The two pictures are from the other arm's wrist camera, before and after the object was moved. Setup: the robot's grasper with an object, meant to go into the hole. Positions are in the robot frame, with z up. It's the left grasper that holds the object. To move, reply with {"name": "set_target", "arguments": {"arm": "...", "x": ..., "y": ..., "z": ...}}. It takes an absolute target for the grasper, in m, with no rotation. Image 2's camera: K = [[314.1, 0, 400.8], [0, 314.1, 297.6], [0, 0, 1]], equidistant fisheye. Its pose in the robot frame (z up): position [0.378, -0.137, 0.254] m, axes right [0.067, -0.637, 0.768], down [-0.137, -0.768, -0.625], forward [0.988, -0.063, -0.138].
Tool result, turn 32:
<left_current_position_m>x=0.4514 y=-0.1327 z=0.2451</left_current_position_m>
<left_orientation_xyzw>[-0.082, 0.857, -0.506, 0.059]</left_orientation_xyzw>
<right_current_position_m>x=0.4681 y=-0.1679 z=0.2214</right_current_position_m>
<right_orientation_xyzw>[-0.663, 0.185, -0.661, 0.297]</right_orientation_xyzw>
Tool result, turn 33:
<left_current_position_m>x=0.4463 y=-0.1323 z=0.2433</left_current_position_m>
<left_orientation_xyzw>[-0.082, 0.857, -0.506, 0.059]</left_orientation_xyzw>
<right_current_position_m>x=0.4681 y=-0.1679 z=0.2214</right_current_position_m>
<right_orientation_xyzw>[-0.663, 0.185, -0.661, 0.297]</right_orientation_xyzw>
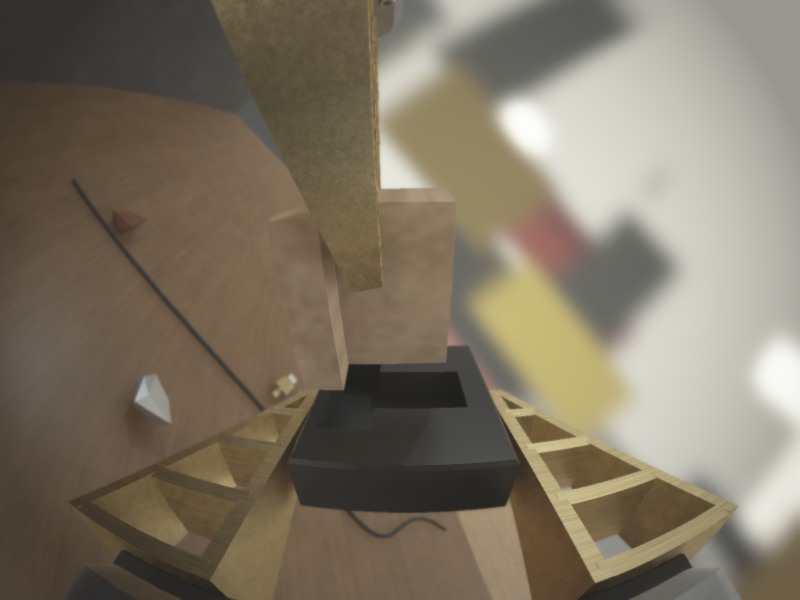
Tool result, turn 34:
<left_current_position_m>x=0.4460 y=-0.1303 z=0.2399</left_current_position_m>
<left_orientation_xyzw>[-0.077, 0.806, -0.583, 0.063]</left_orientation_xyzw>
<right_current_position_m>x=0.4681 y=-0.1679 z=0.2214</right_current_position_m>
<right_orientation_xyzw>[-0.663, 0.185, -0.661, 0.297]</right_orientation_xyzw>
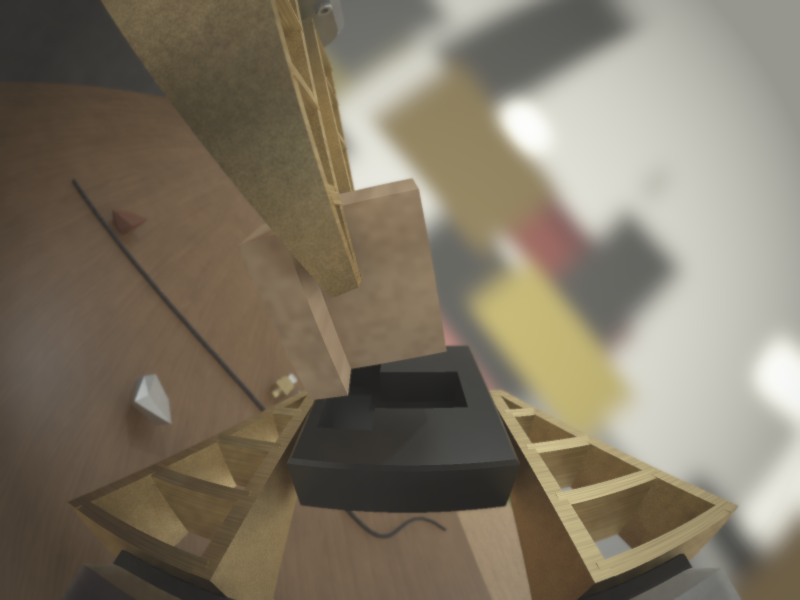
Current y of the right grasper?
-0.1679
